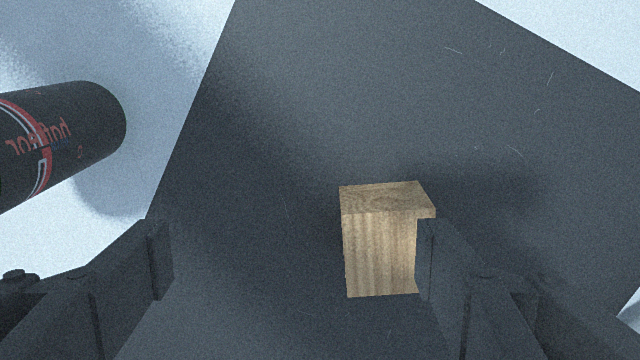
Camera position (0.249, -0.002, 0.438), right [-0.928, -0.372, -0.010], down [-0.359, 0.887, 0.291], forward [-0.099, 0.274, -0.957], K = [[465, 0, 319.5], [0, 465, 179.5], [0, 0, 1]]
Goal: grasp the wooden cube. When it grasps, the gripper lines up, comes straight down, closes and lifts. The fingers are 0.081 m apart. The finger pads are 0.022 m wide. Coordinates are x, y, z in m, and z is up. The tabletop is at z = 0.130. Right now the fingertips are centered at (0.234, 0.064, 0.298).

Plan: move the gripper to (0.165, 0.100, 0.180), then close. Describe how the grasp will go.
It's held firmly, and lifts cleanly.

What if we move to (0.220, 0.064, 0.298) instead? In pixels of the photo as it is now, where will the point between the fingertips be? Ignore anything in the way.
(332, 263)

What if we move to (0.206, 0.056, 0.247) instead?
(366, 204)

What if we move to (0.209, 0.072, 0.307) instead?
(356, 308)

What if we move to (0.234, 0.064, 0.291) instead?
(294, 240)

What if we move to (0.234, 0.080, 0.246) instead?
(287, 229)

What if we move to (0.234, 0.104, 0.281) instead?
(259, 317)

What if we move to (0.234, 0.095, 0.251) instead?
(275, 261)
